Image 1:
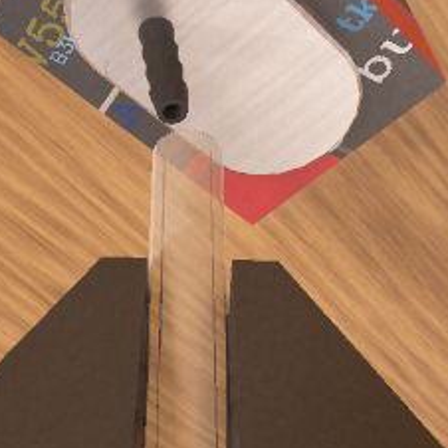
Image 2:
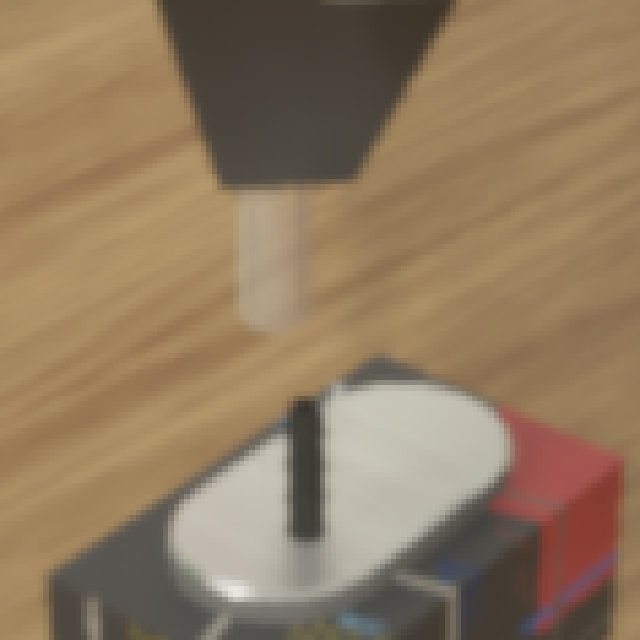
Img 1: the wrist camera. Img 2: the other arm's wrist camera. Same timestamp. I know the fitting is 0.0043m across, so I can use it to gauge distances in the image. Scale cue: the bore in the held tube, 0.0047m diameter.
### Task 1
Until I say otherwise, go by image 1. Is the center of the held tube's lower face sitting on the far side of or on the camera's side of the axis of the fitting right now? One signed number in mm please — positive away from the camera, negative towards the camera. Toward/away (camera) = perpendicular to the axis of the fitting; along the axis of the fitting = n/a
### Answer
-2.7
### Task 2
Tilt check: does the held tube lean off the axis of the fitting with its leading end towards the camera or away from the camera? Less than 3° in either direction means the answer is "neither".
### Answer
neither
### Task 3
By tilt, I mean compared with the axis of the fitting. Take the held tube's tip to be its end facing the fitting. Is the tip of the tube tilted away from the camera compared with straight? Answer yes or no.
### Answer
yes
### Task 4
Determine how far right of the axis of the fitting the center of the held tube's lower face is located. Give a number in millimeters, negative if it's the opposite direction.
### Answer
0.6
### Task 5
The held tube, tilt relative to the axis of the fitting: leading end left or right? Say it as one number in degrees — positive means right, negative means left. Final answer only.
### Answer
8
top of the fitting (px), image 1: (172, 112)
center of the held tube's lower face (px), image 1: (187, 155)
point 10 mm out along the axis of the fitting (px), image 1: (185, 173)
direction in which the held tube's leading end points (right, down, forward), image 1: [0.01, -0.72, 0.69]
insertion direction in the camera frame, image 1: [-0.13, -0.72, 0.68]
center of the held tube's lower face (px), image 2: (275, 313)
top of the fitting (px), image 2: (305, 405)
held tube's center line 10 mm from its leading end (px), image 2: (275, 229)
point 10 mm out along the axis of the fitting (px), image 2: (304, 316)
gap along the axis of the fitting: 10.6 mm
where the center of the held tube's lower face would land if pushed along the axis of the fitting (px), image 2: (276, 406)
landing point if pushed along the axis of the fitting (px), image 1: (173, 90)
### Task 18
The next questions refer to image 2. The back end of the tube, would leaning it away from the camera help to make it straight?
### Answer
Yes
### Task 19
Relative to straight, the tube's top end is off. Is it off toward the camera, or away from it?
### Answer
toward
